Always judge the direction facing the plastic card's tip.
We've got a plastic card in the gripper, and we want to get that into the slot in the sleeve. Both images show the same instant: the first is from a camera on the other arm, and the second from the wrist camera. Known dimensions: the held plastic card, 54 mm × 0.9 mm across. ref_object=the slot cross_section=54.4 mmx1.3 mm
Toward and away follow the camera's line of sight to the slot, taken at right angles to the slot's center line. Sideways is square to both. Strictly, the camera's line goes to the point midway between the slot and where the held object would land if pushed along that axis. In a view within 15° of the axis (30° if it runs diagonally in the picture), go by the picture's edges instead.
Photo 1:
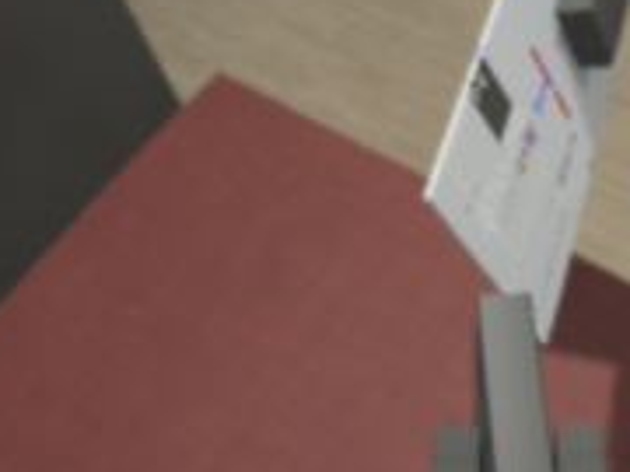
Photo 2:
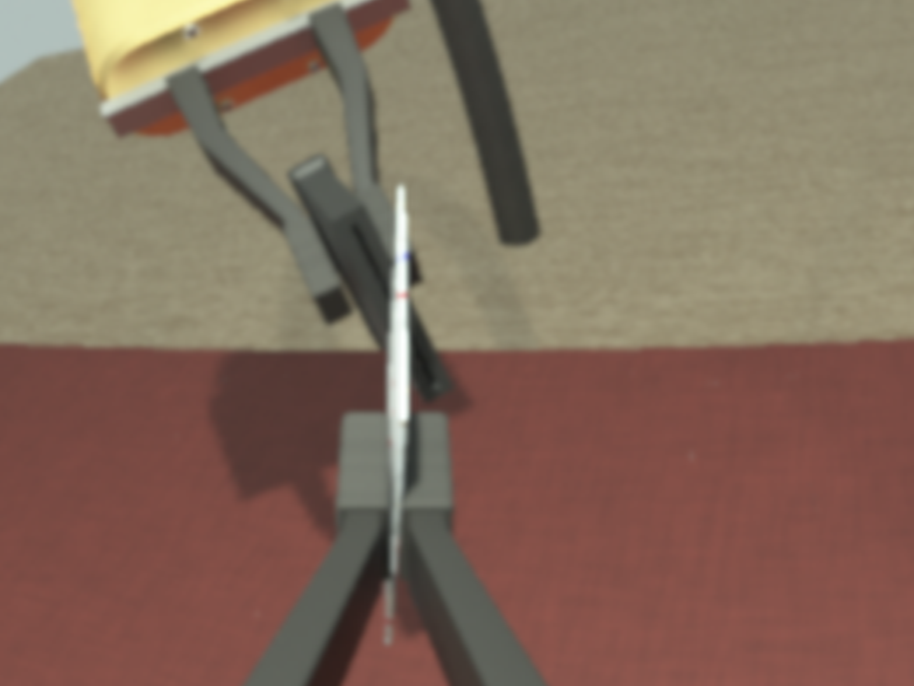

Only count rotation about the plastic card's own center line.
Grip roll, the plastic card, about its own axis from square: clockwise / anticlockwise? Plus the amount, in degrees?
Anticlockwise, 3°
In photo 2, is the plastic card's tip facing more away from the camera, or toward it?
Away
